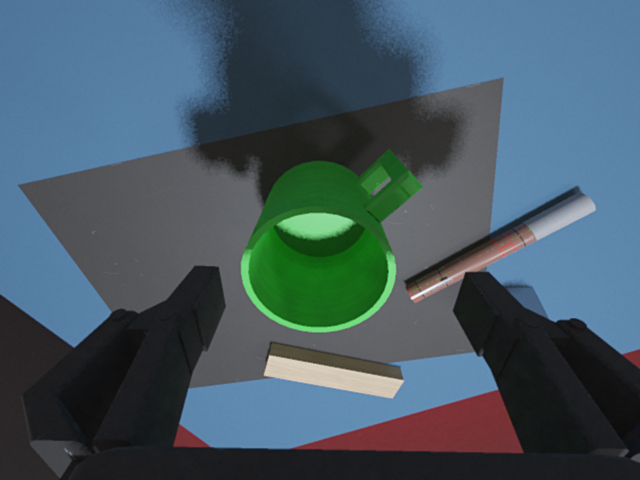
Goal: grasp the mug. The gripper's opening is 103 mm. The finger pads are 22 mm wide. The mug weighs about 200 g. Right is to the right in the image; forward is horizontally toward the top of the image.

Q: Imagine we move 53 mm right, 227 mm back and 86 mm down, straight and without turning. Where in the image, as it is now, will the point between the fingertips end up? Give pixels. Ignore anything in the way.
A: (378, 404)

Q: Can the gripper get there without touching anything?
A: Yes
